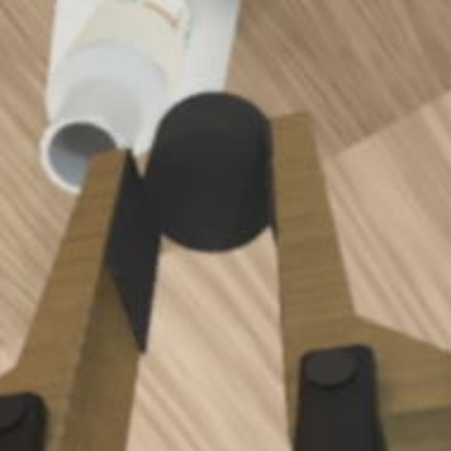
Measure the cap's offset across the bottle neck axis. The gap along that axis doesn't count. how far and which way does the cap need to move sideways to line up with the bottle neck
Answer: 21.7 mm left
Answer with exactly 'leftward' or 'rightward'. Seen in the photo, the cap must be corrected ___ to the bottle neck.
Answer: leftward
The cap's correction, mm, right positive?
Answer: -21.7 mm
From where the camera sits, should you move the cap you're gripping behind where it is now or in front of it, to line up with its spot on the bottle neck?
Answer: Behind
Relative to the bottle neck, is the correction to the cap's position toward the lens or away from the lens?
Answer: Away from the lens
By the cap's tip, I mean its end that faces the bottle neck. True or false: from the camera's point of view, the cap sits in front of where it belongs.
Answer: True
